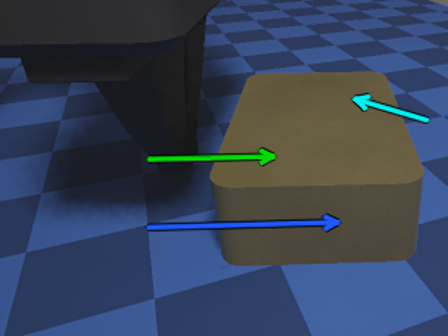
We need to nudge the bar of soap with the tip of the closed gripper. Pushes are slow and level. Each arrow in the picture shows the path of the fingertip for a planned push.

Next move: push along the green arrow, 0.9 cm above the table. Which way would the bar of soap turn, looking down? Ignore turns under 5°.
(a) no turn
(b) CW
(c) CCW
a

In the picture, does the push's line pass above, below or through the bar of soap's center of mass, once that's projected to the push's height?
Through it

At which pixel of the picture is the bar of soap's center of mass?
[318, 148]

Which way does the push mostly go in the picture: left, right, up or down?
right
